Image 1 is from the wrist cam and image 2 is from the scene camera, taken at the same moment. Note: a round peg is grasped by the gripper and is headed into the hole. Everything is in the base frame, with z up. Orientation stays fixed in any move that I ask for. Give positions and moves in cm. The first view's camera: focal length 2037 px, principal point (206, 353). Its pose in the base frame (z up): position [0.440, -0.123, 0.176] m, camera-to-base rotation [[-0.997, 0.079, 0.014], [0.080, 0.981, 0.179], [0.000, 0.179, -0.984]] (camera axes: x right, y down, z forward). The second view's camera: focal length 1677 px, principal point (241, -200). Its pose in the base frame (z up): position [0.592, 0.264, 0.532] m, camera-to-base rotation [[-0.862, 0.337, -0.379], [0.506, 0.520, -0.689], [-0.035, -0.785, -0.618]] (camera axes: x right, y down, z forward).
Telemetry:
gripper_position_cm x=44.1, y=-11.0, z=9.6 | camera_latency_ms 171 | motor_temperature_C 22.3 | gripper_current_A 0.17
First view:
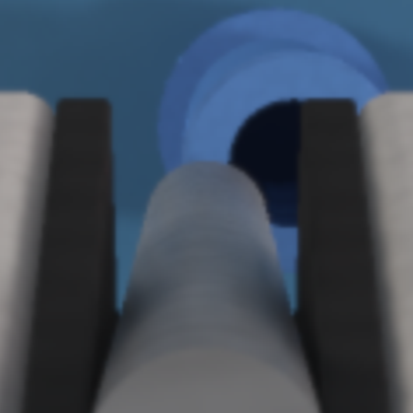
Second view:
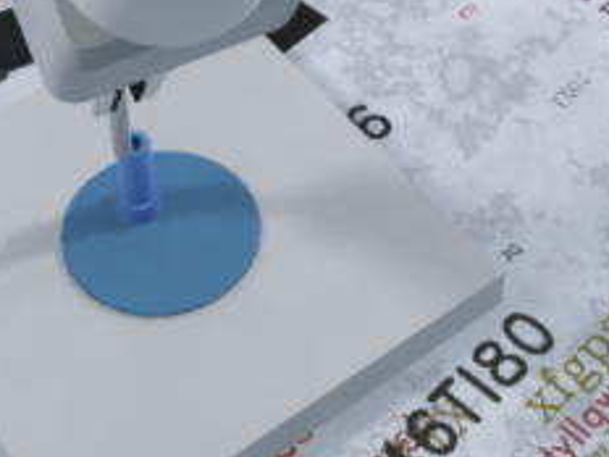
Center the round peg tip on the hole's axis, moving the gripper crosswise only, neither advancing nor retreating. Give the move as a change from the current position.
x=-0.5, y=-0.3, z=0.0

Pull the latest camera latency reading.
171 ms
